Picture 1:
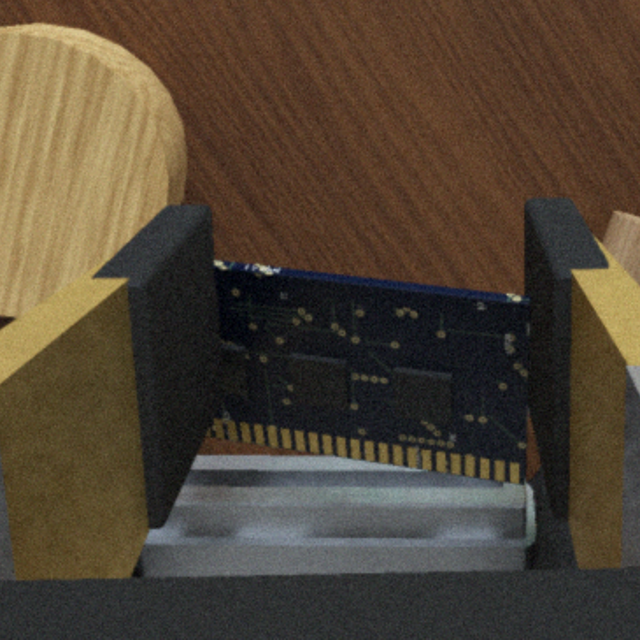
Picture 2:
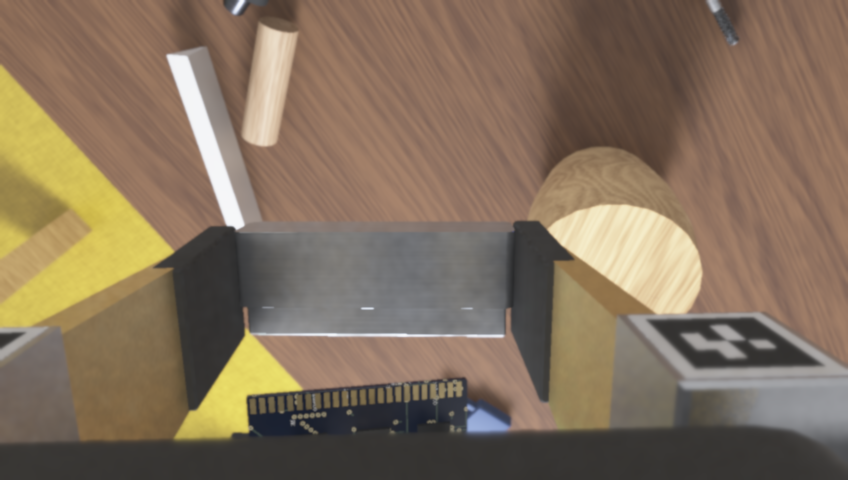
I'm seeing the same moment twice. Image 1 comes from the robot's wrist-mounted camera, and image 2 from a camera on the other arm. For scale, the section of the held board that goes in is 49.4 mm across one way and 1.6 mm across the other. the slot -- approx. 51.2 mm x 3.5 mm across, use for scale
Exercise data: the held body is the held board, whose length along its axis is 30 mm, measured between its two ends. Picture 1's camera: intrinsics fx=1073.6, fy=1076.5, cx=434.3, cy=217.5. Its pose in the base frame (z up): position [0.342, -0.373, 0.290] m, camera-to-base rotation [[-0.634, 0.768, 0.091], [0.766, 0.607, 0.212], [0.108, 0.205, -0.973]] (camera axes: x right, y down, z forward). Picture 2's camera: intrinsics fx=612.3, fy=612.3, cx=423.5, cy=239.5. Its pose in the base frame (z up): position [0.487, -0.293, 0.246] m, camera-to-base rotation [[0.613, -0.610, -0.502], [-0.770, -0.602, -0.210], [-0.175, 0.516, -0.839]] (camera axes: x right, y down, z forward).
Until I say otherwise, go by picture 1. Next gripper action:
Turn the held board 12° anticlockwise, as seen from its tail end. Move the held board 3 mm to the left and 7 mm away from the viewer. Then guide it straight in.
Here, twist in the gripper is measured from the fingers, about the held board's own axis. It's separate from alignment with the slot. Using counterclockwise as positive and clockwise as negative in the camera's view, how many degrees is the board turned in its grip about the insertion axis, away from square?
-14°
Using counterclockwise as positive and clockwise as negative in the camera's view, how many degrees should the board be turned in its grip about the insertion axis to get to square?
+14°
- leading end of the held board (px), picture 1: x=349, y=455
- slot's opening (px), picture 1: x=332, y=478
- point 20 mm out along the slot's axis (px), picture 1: x=322, y=375
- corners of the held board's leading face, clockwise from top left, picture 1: x=189, y=427, x=522, y=477, x=520, y=485, x=185, y=434
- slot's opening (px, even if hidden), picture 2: x=378, y=328
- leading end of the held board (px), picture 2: x=359, y=386
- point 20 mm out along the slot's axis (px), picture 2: x=380, y=408
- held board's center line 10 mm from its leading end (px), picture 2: x=360, y=427
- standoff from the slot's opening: 11 mm
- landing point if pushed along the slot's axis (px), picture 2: x=357, y=338
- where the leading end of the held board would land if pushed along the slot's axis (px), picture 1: x=353, y=513
